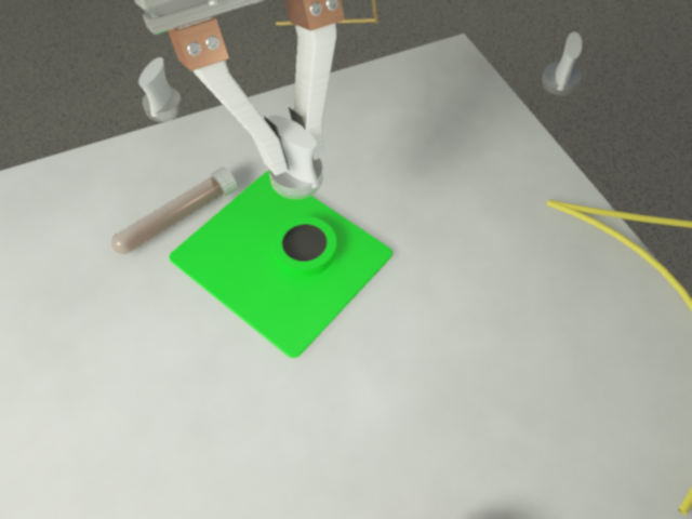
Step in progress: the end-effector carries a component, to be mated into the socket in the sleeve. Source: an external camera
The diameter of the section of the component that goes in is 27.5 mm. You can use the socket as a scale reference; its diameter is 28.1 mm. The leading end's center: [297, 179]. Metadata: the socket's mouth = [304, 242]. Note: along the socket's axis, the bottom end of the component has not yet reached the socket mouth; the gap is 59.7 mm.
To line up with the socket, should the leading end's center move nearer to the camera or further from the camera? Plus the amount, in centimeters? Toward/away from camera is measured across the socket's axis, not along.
Further, 0.02 cm
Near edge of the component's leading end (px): [299, 198]
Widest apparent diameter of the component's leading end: 49 px
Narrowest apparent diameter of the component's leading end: 38 px
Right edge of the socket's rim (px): [327, 239]
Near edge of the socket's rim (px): [306, 261]
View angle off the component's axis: 40°
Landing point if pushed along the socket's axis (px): [304, 242]
